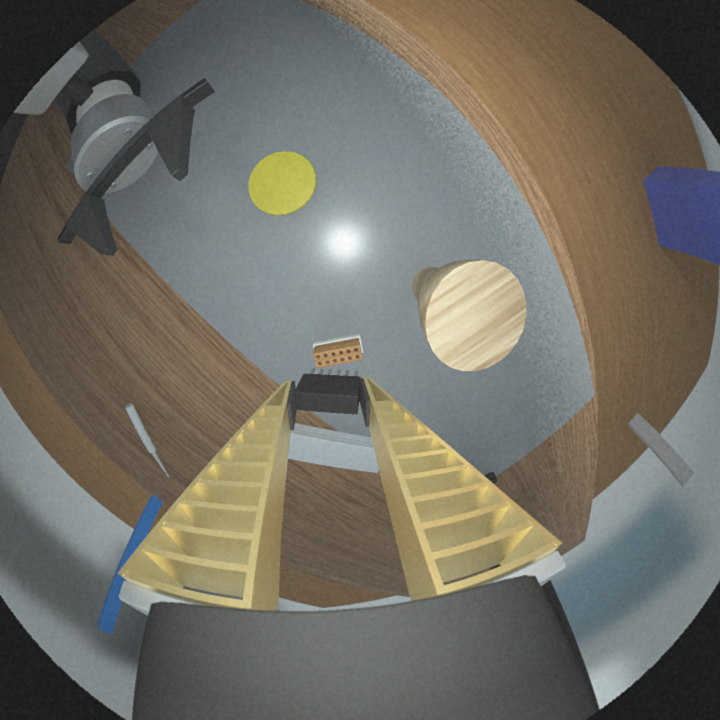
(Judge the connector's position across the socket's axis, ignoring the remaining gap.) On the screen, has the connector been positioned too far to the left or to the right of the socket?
It has been positioned too far to the left.
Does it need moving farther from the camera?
No.
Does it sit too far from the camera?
Yes.
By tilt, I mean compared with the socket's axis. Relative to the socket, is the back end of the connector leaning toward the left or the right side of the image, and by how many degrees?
Toward the left side, 7.1 degrees
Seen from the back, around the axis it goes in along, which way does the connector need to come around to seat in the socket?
Counterclockwise
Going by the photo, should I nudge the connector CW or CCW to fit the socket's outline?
Nudge it 11.0° CCW.
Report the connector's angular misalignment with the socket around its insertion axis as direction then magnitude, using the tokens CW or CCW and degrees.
CW 11.0
